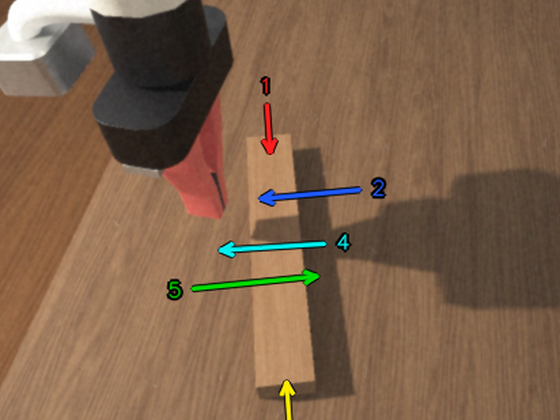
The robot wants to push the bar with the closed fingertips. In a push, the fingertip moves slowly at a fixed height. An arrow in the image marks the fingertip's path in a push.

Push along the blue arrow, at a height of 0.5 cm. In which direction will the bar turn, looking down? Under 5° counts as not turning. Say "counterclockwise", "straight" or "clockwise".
counterclockwise
